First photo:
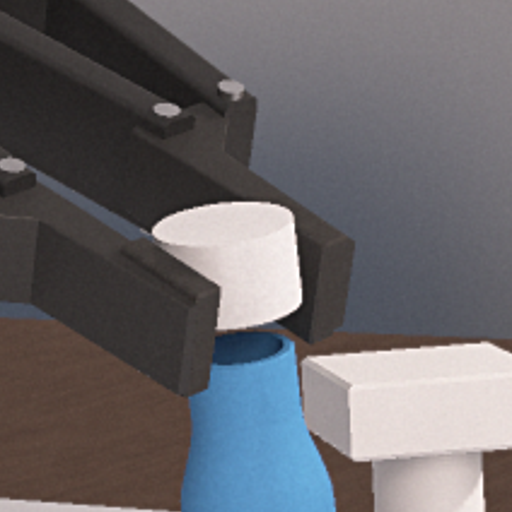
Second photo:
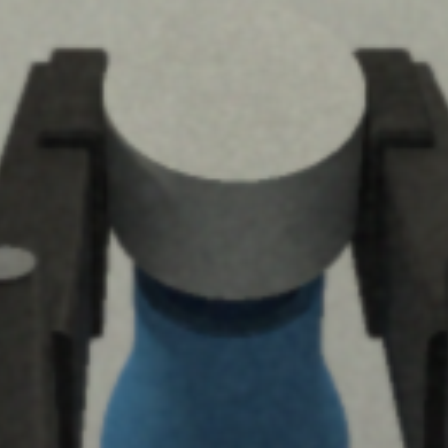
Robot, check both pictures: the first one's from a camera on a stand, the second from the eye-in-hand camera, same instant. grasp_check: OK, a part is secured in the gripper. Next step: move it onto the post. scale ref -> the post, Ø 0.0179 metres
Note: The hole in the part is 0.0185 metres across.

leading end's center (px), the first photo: [232, 307]
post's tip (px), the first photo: [238, 349]
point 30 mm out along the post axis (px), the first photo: [217, 172]
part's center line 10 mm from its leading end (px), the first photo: [225, 248]
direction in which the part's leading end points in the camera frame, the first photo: [0.11, 0.96, 0.24]
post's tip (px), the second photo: [229, 259]
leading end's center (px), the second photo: [231, 204]
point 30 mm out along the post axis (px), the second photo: [235, 8]
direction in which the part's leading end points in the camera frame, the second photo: [0.00, 0.84, 0.54]
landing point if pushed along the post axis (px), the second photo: [230, 260]
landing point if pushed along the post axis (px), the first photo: [237, 349]

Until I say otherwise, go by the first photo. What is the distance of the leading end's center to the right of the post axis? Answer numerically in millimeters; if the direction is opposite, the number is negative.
-0.2

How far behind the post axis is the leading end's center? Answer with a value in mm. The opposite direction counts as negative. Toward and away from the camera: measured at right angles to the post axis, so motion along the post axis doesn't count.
0.0

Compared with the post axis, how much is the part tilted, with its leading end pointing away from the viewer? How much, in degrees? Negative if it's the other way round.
0
